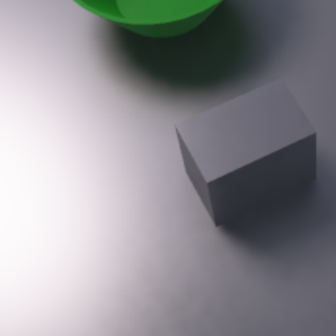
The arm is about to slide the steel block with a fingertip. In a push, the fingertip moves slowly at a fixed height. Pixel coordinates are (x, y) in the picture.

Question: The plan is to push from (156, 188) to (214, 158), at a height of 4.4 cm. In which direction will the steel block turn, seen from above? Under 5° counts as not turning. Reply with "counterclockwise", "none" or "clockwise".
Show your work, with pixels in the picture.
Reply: In the picture, it goes mostly right.
The center of mass is at (248, 153). Projected to the push's height, it's at (246, 141).
The push's line passes through the center of mass.
Pushing right, through the center of mass, slides it with almost no turn.
Answer: none
